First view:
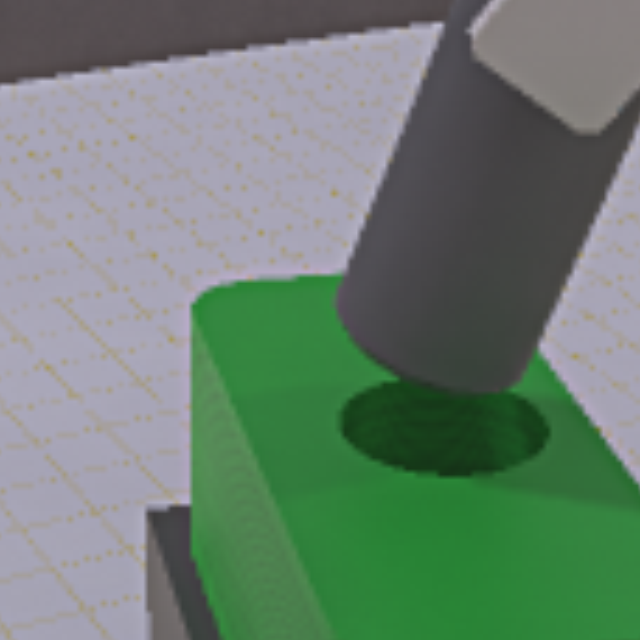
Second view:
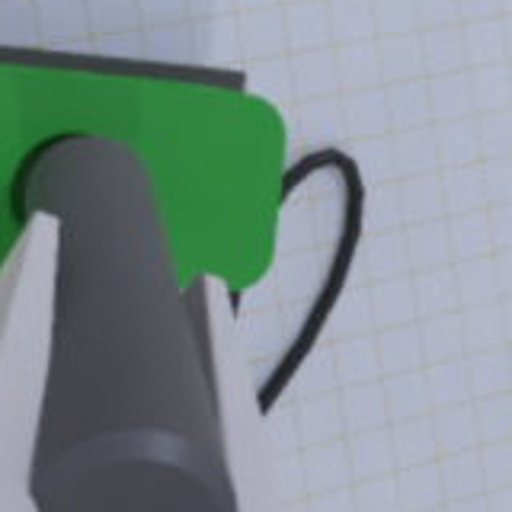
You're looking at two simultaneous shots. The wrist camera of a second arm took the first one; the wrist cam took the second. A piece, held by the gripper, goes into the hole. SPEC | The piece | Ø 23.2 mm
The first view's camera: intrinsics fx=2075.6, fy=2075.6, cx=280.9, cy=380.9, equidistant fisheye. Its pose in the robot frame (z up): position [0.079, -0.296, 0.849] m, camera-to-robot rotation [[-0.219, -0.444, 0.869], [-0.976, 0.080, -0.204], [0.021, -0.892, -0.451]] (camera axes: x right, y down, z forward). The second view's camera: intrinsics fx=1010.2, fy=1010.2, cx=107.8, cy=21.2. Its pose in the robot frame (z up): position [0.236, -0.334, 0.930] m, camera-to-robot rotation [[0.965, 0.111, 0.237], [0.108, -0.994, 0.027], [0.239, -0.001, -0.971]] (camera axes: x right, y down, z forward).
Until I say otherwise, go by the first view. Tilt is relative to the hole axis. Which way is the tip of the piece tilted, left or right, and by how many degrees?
Left, 18 degrees

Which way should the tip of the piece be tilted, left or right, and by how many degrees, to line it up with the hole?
Right, 18 degrees

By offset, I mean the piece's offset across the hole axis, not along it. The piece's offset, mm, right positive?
-2.8 mm

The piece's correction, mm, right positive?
2.8 mm

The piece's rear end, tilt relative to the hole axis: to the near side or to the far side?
near side

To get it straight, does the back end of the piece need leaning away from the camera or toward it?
Away from the camera
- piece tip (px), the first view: (424, 346)
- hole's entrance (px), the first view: (444, 424)
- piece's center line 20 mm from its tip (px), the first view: (490, 195)
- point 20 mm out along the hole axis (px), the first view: (454, 264)
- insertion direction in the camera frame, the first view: [-0.02, 0.89, 0.45]
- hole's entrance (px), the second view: (71, 194)
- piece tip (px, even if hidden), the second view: (88, 189)
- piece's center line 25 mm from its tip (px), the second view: (96, 255)
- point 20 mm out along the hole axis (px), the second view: (94, 213)
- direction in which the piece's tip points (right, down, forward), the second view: [-0.07, -0.27, 0.96]
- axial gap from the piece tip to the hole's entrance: 9.6 mm
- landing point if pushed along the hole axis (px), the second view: (77, 181)
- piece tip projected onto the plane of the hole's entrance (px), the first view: (420, 422)
